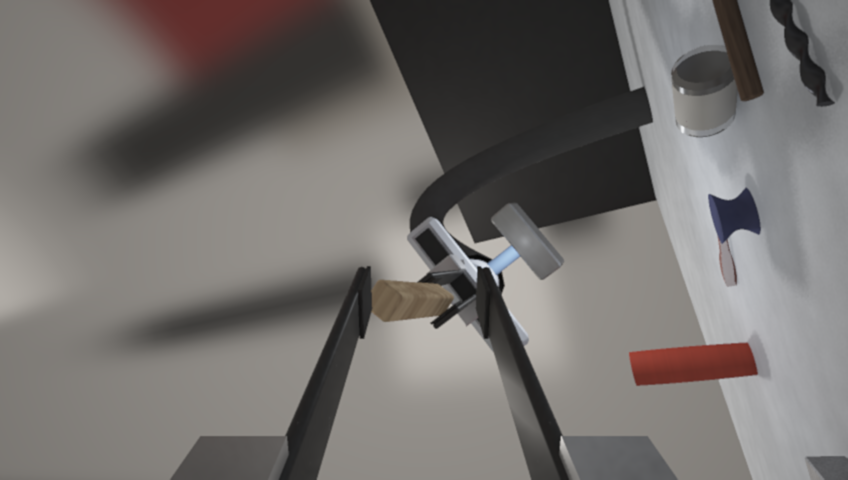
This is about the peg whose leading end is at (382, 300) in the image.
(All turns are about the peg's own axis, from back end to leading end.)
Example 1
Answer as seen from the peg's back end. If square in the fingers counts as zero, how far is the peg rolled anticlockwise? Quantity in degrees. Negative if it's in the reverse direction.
-19
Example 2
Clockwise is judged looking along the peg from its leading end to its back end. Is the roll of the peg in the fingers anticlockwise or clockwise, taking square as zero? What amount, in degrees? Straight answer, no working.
19° anticlockwise
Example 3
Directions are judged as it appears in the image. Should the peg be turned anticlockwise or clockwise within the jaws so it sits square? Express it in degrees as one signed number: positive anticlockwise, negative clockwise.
-19
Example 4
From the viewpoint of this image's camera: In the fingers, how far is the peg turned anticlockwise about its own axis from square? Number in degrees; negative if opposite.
19
